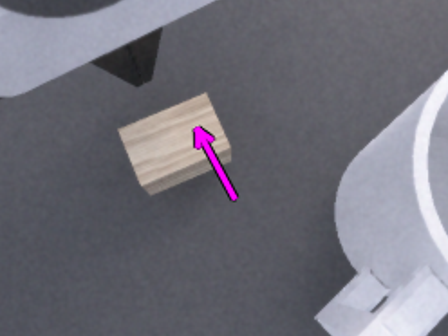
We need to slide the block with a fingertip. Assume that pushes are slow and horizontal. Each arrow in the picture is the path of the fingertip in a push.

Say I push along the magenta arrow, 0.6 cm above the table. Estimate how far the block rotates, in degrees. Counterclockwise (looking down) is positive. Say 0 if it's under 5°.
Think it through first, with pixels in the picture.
The push goes from [234, 197] to [197, 130].
In the picture, it goes mostly up.
The center of mass is at [177, 146]. Projected to the push's height, it's at [179, 150].
The push's line passes right of the center of mass.
Pushing up, right of the center of mass, turns it counterclockwise.
Answer: 36
